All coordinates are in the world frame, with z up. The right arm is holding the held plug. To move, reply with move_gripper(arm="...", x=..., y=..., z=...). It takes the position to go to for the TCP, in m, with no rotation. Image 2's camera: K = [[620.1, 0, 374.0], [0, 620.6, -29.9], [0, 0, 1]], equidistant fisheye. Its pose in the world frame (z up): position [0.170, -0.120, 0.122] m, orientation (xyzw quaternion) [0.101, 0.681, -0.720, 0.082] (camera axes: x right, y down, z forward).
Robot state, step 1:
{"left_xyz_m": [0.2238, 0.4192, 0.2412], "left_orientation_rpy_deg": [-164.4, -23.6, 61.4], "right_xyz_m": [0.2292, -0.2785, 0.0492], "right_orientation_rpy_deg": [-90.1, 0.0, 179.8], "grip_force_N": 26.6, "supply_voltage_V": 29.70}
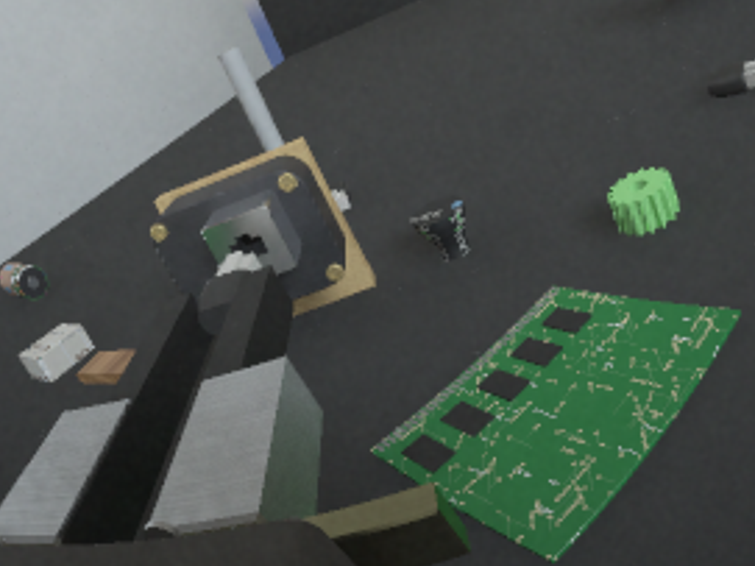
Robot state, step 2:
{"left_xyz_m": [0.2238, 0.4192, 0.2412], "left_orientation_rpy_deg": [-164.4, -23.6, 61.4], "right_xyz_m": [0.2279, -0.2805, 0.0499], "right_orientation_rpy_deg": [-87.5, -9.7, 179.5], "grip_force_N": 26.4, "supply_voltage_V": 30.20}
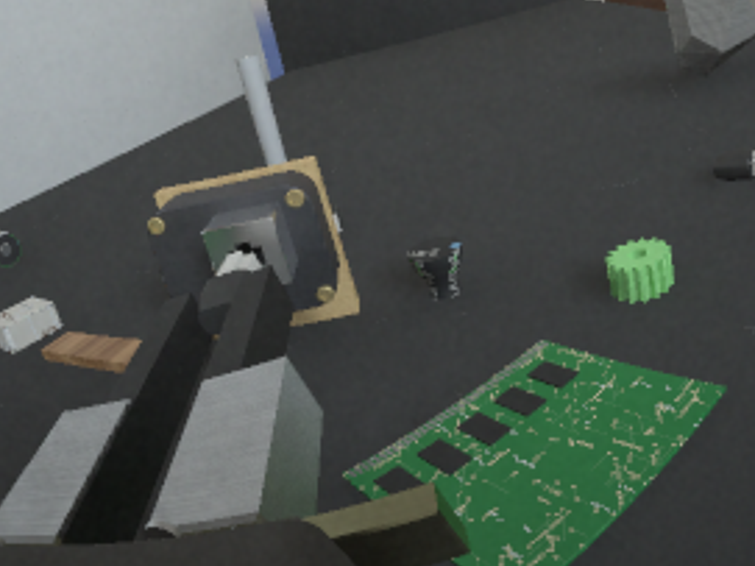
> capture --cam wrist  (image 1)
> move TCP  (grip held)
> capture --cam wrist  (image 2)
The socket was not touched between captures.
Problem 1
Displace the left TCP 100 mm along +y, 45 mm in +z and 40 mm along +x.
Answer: move_gripper(arm="left", x=0.2638, y=0.5192, z=0.2862)
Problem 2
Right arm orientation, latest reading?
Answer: [-87.5, -9.7, 179.5]
